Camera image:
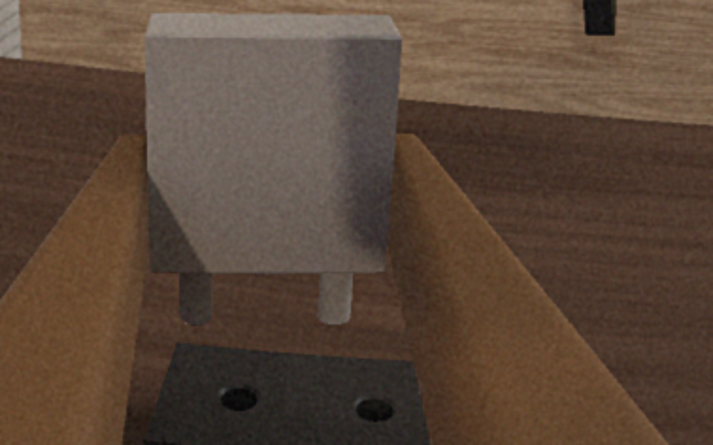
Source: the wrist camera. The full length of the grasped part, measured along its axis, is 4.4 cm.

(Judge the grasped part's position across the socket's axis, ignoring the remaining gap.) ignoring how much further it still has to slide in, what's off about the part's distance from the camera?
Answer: it's too far
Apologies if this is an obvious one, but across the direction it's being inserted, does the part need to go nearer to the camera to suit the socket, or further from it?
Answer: nearer
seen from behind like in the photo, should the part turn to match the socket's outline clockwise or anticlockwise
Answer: clockwise
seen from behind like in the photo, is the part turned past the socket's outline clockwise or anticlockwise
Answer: anticlockwise
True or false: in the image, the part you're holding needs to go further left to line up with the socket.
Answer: False
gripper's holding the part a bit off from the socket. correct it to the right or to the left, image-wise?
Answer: to the right
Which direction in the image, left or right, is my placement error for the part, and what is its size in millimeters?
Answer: Left, 6.4 mm
